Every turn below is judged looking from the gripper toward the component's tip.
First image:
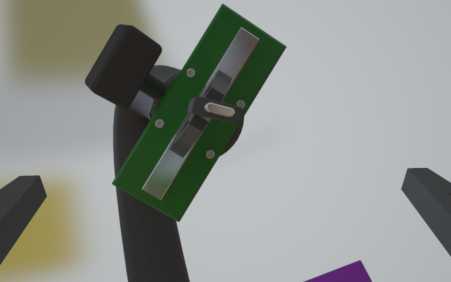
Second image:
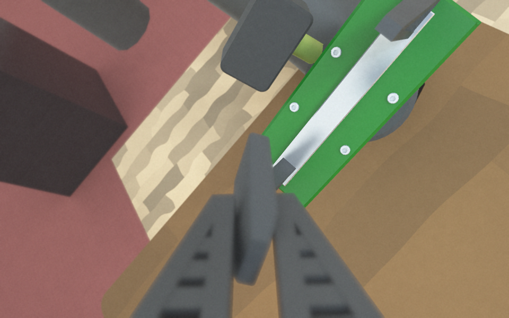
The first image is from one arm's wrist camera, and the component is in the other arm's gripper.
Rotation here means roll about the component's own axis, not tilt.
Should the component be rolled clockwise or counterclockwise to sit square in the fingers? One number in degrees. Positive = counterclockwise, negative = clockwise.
17
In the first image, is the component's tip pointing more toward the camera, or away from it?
Toward
